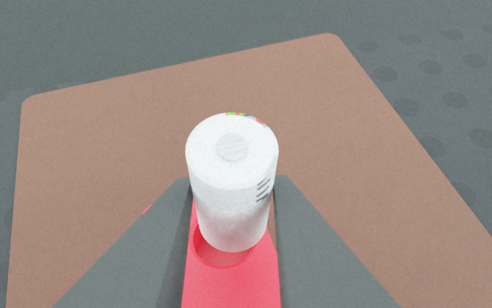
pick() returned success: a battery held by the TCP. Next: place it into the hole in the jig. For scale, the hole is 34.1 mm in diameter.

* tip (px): (232, 219)
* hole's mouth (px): (223, 235)
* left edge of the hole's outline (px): (192, 239)
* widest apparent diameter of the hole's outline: 62 px
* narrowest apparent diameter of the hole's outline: 56 px
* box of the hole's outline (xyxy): [192, 208, 254, 264]
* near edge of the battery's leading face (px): (237, 252)
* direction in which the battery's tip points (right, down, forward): [-0.02, 0.55, 0.83]
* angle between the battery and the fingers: 68°
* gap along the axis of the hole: 28 mm
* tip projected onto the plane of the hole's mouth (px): (235, 244)
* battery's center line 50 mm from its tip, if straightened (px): (225, 155)
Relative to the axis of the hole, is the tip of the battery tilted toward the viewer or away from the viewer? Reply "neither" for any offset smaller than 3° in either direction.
away
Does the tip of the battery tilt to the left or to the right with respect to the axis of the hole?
left
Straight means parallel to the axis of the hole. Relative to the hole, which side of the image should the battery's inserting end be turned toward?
Right
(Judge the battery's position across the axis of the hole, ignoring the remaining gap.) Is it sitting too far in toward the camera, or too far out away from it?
Too far in toward the camera
